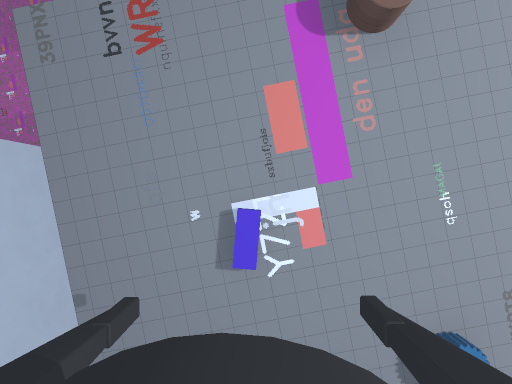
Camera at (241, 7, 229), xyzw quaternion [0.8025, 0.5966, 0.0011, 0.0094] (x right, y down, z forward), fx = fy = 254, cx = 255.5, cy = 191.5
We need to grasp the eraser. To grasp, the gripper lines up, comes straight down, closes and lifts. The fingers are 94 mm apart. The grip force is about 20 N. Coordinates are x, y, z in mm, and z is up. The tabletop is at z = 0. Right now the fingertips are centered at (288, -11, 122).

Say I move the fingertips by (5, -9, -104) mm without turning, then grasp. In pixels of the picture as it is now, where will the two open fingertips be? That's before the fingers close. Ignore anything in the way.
(189, 256) and (301, 256)

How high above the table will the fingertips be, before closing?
17 mm

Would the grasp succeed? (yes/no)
no

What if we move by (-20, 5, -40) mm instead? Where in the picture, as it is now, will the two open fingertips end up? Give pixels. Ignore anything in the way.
(169, 239) and (329, 238)

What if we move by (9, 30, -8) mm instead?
(214, 297) and (419, 296)
